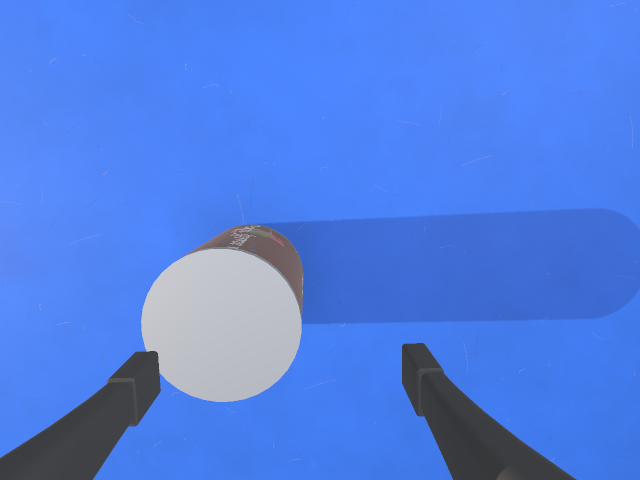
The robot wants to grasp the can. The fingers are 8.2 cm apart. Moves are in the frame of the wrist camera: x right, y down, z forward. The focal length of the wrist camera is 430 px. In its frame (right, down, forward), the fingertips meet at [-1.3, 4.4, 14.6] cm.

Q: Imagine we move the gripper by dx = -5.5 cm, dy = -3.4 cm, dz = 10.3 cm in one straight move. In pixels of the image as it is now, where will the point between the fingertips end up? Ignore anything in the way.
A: [202, 256]

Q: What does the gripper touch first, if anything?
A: The can

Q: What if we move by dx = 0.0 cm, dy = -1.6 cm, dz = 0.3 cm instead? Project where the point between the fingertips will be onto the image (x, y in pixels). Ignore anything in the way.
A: [282, 320]

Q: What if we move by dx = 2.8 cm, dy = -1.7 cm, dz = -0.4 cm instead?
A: [363, 321]

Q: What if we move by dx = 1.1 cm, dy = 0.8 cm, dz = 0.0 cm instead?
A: [312, 390]

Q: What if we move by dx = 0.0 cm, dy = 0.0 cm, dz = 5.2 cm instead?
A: [291, 334]

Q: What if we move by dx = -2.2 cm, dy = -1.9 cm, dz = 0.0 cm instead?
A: [216, 311]
